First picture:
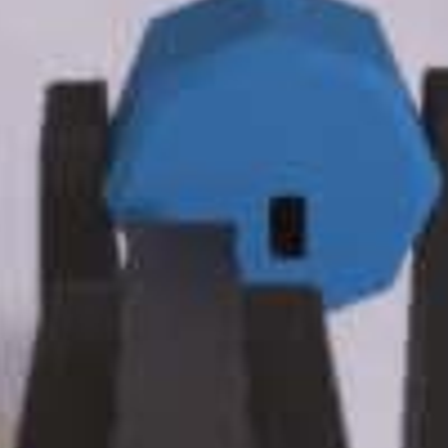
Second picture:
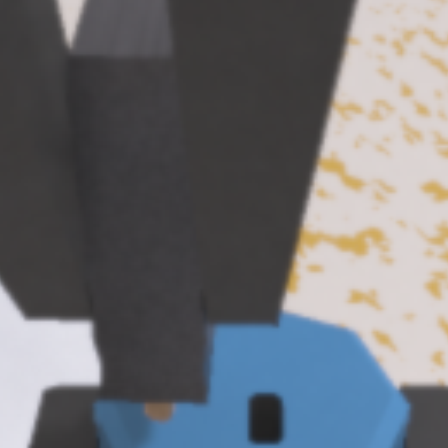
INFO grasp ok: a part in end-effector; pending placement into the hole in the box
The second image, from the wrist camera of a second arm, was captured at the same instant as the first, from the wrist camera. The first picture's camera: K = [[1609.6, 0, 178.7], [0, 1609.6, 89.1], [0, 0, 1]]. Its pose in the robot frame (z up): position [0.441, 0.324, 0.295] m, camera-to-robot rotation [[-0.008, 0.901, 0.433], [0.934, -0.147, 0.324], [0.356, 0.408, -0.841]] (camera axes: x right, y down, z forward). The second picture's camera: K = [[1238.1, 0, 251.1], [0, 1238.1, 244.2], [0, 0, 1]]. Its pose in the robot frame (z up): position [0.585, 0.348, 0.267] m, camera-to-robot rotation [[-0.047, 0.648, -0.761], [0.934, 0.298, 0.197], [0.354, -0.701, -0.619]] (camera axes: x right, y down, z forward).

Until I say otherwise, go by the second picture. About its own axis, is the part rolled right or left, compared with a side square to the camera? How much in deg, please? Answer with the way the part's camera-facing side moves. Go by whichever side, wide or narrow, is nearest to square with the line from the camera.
Left, 8°
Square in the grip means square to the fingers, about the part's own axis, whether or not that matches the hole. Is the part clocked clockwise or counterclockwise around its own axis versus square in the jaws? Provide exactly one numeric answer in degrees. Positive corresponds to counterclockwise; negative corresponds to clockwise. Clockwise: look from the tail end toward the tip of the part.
0
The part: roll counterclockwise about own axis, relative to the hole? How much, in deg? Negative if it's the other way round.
-2
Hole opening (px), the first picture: [288, 227]
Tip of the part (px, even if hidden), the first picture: [181, 245]
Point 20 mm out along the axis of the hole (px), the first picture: [305, 356]
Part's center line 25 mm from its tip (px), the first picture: [182, 422]
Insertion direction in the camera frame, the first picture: [0.00, -0.39, 0.92]
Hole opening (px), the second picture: [265, 418]
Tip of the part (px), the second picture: [162, 403]
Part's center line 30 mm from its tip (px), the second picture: [144, 116]
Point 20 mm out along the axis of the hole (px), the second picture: [267, 242]
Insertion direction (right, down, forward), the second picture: [0.00, 0.79, 0.62]
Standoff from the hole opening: 2.1 mm
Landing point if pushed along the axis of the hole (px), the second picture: [163, 420]
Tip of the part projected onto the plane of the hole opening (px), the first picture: [181, 233]
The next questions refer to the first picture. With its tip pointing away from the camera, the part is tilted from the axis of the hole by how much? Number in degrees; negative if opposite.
-1
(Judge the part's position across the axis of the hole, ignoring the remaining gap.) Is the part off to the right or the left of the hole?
It's off to the left.
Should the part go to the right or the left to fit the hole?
It should go to the right.
